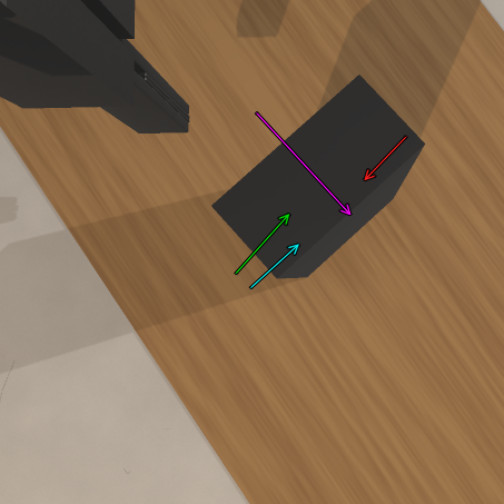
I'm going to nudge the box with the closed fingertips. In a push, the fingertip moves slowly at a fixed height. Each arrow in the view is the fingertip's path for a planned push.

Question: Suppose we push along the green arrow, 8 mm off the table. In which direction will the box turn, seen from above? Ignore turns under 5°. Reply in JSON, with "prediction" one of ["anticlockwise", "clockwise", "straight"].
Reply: {"prediction": "clockwise"}
